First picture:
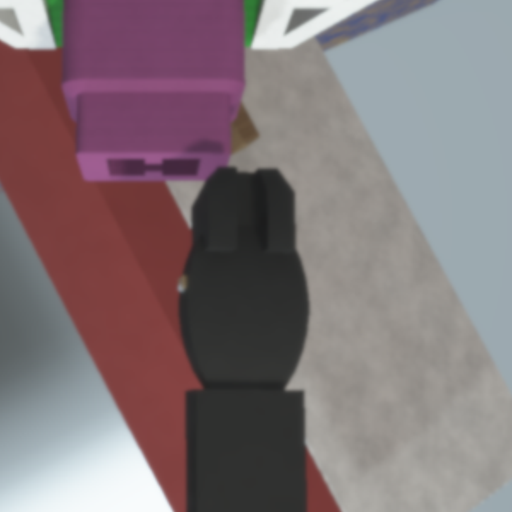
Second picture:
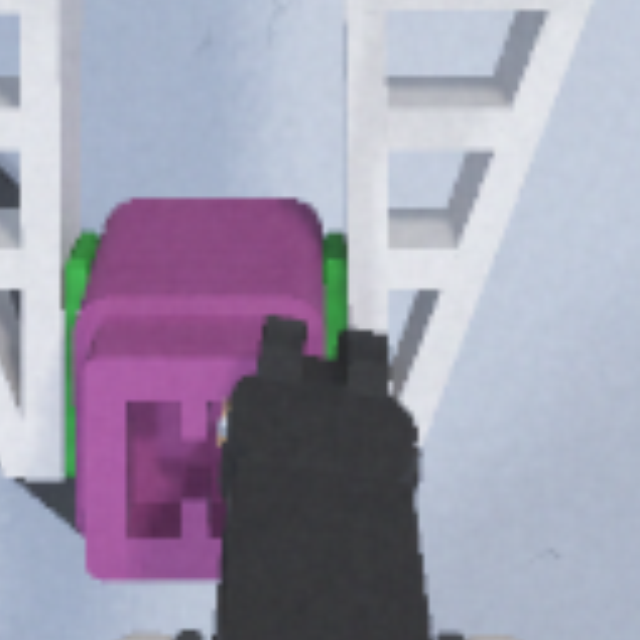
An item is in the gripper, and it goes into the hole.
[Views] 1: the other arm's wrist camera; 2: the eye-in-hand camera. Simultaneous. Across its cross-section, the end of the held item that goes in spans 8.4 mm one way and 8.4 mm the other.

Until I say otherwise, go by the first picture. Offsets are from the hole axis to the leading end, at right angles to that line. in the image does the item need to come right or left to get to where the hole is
left
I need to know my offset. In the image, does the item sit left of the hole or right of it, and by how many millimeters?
Right of it, 8.9 mm
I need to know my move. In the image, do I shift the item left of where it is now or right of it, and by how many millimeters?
Left of it, 8.9 mm
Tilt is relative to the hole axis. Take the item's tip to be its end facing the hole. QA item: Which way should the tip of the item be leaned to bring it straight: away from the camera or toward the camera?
The tip should be leaned 2.2° toward the camera.
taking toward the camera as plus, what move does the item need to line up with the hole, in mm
-7.3 mm
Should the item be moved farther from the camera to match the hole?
Yes
